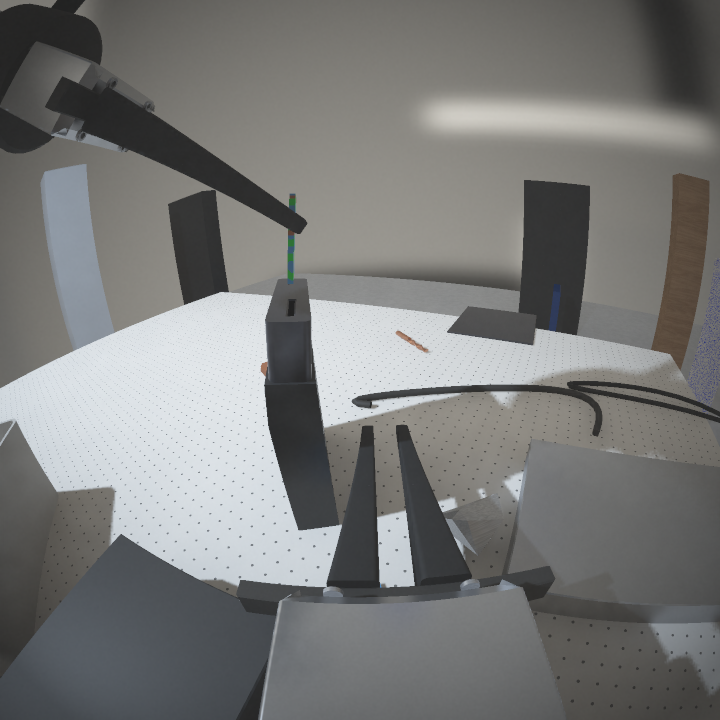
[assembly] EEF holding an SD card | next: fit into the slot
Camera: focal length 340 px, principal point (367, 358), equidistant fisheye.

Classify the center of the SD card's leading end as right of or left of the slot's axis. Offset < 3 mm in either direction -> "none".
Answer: none
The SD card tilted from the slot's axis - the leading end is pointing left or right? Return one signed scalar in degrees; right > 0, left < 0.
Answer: -0.4
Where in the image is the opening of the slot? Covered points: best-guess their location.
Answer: (291, 306)
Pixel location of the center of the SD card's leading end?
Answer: (291, 278)
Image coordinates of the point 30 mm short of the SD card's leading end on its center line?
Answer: (293, 200)
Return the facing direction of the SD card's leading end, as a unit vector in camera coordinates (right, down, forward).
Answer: [-0.06, 0.92, 0.40]
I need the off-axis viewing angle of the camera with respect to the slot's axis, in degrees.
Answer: 74.8°
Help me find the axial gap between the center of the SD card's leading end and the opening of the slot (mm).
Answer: 11.5 mm
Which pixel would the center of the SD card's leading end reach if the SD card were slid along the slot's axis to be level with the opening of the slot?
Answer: (291, 306)
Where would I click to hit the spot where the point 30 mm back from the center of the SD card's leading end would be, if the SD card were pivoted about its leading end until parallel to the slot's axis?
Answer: (292, 200)
